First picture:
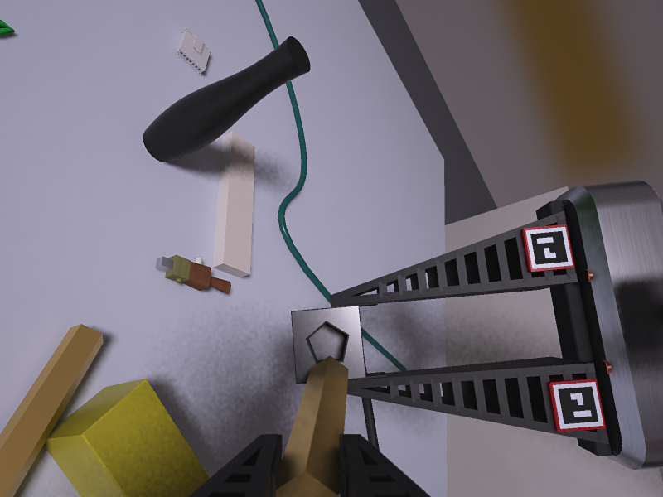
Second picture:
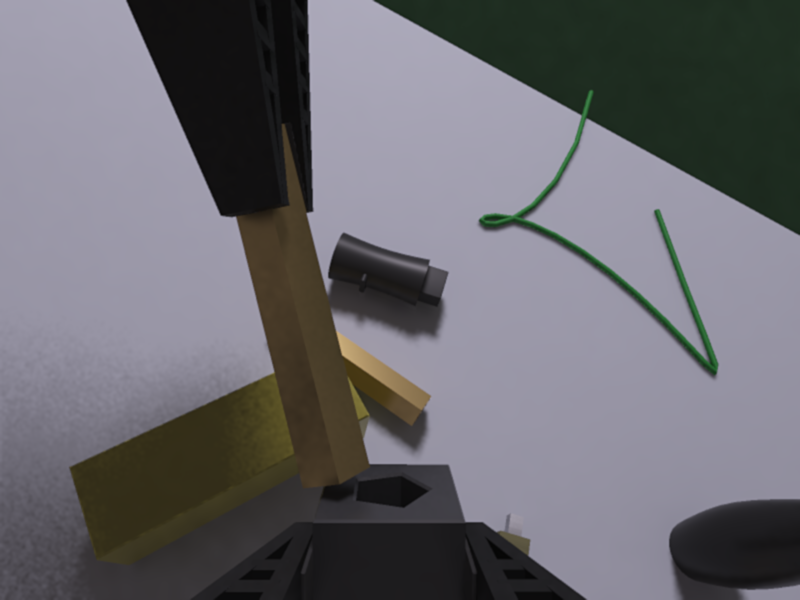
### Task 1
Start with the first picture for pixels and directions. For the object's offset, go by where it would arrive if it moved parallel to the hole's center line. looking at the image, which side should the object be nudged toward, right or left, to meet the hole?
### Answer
left
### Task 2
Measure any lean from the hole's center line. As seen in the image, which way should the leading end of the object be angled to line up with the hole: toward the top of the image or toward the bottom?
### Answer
bottom
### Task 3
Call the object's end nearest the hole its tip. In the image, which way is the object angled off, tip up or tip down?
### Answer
Tip up
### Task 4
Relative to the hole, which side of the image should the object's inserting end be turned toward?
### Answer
Left
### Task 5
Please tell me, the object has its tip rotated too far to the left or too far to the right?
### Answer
Too far to the right.
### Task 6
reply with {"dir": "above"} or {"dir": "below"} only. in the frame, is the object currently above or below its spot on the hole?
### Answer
{"dir": "below"}
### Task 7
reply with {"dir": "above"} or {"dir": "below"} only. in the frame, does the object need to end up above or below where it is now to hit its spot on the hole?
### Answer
{"dir": "above"}
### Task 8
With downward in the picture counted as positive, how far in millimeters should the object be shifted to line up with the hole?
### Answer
-11.2 mm
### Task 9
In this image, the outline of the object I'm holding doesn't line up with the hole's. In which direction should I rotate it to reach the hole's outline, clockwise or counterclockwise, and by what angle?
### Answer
Counterclockwise, 5.6°.
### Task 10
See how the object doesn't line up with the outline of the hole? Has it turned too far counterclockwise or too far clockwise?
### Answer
clockwise
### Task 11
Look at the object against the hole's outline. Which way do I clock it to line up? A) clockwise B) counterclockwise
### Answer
B
